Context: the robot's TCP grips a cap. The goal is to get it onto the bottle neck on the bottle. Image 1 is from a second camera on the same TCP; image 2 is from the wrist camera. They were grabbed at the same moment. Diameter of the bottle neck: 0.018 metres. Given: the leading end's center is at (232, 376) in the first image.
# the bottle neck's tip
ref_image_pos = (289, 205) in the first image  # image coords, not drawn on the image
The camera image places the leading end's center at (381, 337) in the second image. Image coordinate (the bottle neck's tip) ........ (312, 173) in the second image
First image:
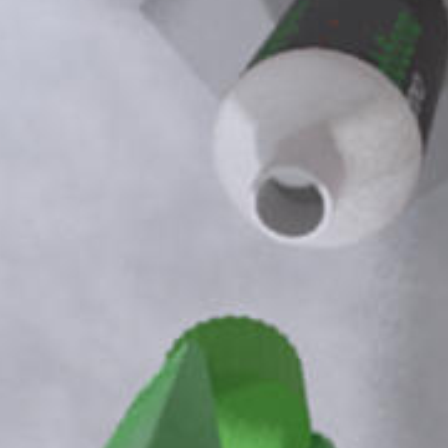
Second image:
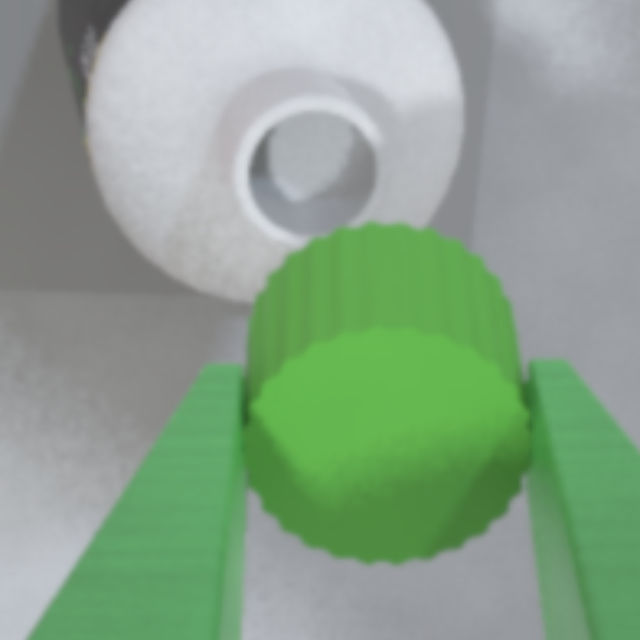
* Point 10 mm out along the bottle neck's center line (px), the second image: (328, 196)
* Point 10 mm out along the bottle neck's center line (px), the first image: (279, 228)
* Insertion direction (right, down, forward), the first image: [0.28, -0.50, 0.82]
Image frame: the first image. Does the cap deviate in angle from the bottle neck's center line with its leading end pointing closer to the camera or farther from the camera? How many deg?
9° farther
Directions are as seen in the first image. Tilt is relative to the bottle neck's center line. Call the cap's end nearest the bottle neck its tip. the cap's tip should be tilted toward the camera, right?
yes
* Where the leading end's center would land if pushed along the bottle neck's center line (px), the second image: (281, 173)
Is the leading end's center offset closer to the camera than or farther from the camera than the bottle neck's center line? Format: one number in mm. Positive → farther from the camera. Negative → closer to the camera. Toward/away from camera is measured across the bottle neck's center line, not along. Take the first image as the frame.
1.5
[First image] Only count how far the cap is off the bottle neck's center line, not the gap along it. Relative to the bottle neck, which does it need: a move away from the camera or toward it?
toward
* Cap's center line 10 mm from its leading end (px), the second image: (384, 404)
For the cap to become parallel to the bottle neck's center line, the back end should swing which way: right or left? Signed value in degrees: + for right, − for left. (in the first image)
-14
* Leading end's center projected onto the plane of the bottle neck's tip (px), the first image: (301, 218)
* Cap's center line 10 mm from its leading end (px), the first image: (233, 411)
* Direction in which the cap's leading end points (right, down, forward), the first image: [0.00, -0.46, 0.89]
